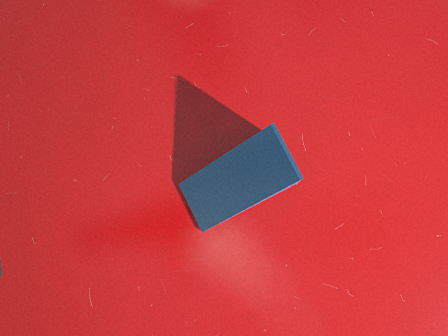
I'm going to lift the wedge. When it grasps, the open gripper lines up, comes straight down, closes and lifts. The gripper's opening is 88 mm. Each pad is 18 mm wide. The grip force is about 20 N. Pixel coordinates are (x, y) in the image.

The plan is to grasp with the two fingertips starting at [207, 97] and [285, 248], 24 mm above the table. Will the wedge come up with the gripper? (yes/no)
yes
